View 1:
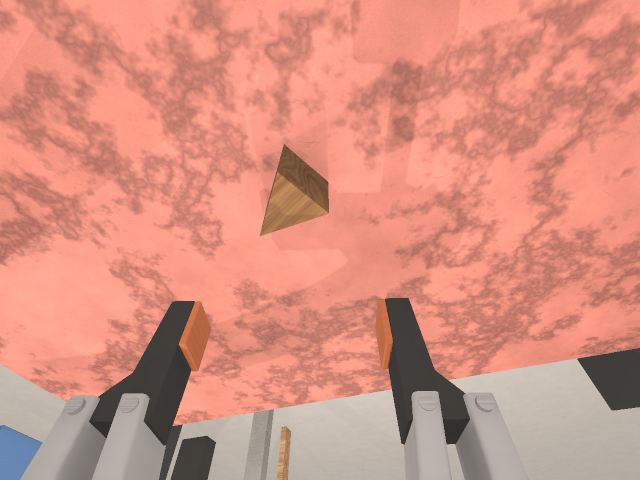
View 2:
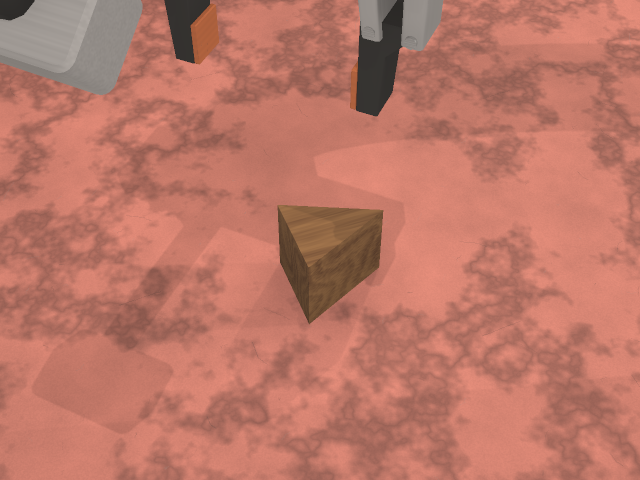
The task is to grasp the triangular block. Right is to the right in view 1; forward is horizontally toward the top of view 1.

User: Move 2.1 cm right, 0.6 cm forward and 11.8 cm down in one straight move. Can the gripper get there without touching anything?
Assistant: No

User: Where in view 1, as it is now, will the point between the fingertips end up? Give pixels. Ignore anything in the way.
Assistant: (336, 162)

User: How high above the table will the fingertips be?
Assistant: 2.3 cm

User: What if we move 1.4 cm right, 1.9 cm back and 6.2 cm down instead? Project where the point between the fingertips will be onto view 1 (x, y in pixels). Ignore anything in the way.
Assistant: (325, 247)

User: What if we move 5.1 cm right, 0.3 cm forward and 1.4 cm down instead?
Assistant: (419, 283)

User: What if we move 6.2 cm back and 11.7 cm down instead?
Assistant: (306, 245)

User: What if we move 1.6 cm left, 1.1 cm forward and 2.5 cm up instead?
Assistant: (228, 356)
